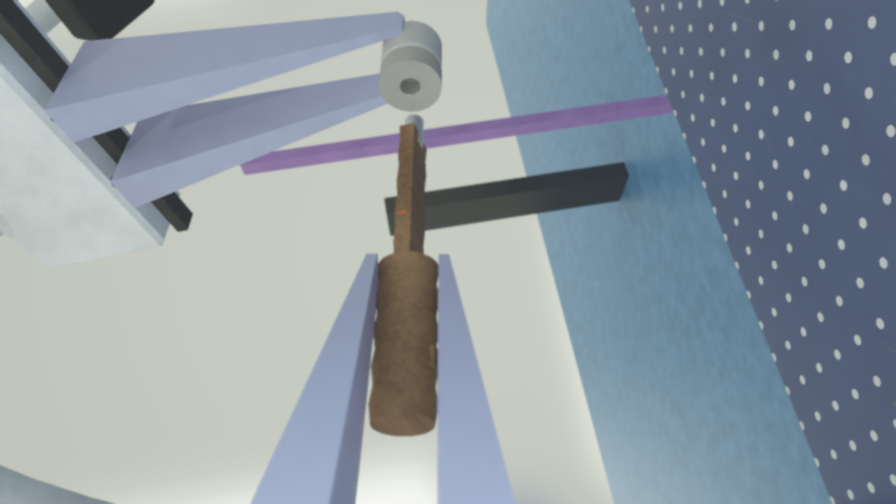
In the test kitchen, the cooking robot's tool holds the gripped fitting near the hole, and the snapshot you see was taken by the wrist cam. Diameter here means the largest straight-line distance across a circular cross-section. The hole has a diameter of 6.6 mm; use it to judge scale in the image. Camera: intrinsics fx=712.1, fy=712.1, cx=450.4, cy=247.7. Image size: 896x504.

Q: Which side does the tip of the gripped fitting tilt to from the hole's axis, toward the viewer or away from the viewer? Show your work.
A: If it were straight, the gripped fitting would be seen about 40° from end-on
It's seen about 45° from end-on
Its back end leans 45 - 40 = 5° away from the viewer, so its tip points toward the viewer
=> toward
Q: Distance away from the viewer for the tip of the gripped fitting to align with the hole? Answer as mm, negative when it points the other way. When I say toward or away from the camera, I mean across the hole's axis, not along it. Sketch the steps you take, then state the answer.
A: Tip at (414, 121), hole at (410, 86)
Gap along the axis ≈ 23.2 mm
Pushed straight in, it lands at (416, 73)
Its miss has a component of 13.5 px toward the viewer
Scale that way ≈ 2.55 px/mm
Offset = 13.5 / 2.55 = 5.3 mm
=> +5.3
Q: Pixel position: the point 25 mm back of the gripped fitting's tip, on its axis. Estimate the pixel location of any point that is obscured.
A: (411, 185)
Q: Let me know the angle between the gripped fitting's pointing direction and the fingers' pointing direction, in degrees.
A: 24
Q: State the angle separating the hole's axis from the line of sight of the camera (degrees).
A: 37
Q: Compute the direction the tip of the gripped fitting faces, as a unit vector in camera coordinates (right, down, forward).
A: [0.00, -0.82, 0.57]
